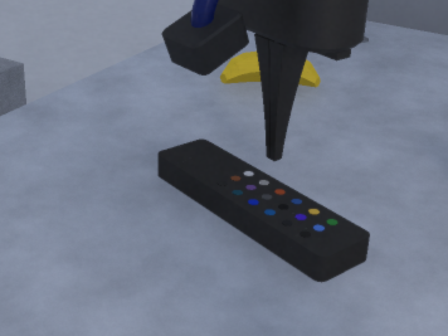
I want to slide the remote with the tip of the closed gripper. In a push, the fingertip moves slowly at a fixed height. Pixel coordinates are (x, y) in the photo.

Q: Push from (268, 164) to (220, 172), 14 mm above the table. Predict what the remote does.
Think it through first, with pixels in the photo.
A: In the photo, it goes mostly left.
The center of mass is at (254, 201). Projected to the push's height, it's at (254, 194).
The push's line passes above the center of mass.
Pushing left, above the center of mass, turns it counterclockwise.
Answer: It slides, and turns counterclockwise by about 15° (seen from above).
